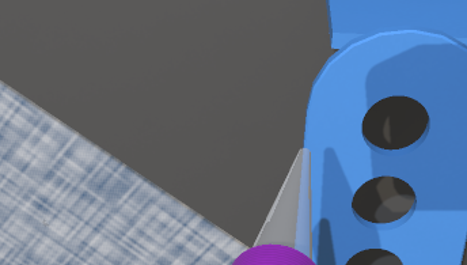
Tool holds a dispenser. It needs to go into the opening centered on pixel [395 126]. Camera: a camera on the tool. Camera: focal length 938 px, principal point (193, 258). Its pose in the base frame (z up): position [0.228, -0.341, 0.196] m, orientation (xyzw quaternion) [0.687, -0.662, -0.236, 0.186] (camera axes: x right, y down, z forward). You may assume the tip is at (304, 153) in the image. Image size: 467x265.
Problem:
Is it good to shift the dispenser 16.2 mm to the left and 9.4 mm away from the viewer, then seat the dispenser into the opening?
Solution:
Not yet. That move goes the wrong way. Swing the dispenser's tail end 7.6° to the right, pivoting on its tip. Move the dispenser 16.2 mm to the right and 9.4 mm away from the viewer. Then push it straight in.
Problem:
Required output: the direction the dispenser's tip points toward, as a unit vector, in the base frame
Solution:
[0.04, -0.13, -0.99]
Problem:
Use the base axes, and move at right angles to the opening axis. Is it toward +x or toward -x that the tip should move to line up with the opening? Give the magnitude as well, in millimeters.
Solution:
-x, 5.6 mm
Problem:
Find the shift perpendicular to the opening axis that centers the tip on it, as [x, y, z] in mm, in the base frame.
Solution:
[-5.6, -17.9, 0.0]
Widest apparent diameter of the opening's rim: 69 px
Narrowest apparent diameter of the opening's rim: 59 px
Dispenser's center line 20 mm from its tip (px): (289, 220)
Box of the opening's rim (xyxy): [361, 95, 429, 156]
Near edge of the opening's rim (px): (392, 96)
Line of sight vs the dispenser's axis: 30.5°
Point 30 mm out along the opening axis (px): (413, 210)
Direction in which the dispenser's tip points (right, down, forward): [0.20, -0.59, 0.78]
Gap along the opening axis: 22.6 mm
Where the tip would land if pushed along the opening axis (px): (302, 94)
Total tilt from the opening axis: 7.6°
